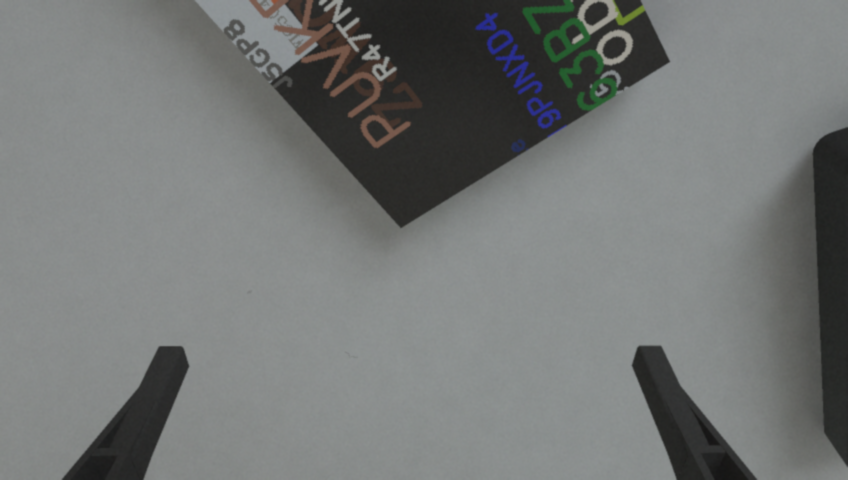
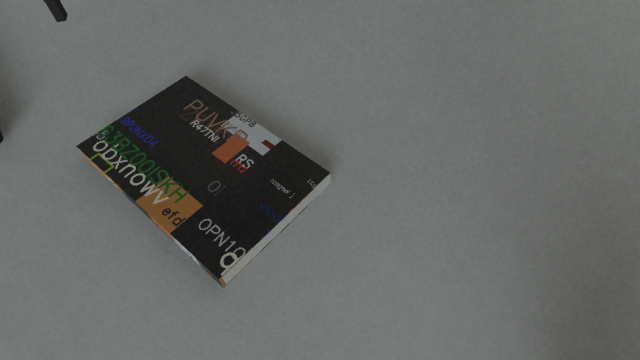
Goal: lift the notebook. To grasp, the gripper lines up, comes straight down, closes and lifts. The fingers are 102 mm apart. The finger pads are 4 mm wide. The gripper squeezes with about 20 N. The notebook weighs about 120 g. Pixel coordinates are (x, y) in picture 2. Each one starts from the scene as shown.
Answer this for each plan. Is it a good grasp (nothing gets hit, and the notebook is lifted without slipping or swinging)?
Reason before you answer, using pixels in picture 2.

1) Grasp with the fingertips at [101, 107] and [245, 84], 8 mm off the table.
Way in: clear.
The fingers overlap it by 4 mm from their tips.
They meet a corner or a slope.
That's too steep for friction to hold.
Answer: No

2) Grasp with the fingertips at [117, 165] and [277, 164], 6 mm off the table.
Way in: a finger hits the notebook at [285, 163].
Answer: No
